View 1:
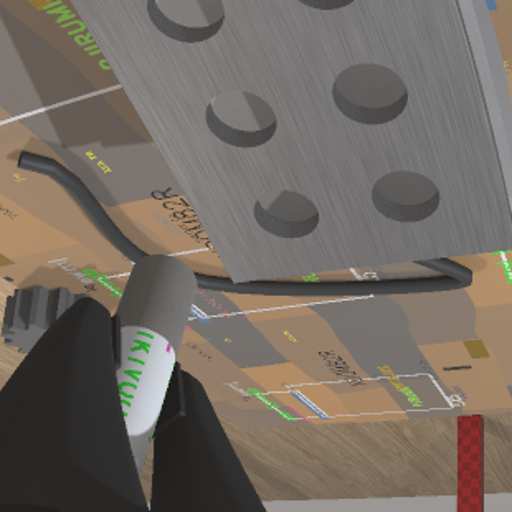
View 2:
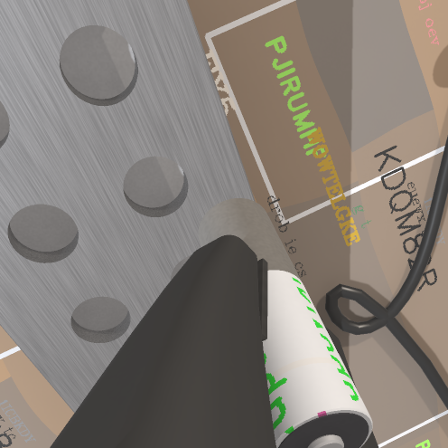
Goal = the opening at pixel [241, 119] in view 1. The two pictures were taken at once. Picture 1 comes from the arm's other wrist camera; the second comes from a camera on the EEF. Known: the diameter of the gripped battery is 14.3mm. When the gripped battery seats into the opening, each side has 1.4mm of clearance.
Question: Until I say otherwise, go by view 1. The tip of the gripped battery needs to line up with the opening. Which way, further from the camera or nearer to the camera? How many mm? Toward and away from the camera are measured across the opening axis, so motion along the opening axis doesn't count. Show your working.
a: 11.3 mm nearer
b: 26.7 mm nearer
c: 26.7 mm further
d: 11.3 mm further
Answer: View 1: tip at x=164, y=279, opening at x=241, y=119
View 2: tip at x=233, y=228, opening at x=156, y=187
Let g be the gap along the axis, d the offset away from view 1's camera, and s the offset to the right in view 1
s ≈ -6.9 mm
In view 1 it looks 36.6 mm out along the axis: 0.63 g + 0.78 d + 0.02 s = 36.6
In view 2 it looks 11.8 mm out along the axis: 0.4 g - 0.8 d - 0.45 s = 11.8
Solving: g = 44.3 mm, d = 11.3 mm
=> a
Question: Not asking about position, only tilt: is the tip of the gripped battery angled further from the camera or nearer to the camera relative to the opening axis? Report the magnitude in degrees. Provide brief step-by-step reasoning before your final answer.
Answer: If it were straight, the gripped battery would be seen about 50° from end-on
It's seen about 43° from end-on
Its rear end leans 50 - 43 = 7° nearer to the camera, so its tip points further from the camera
=> further, 7 degrees
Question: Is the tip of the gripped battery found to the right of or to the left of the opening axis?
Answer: left
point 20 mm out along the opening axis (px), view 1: x=226, y=175
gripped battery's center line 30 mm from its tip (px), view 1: x=129, y=382
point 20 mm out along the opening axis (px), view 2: x=168, y=220
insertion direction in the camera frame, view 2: [-0.31, -0.56, 0.77]
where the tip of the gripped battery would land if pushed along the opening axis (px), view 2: x=190, y=152
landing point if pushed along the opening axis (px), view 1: x=204, y=145
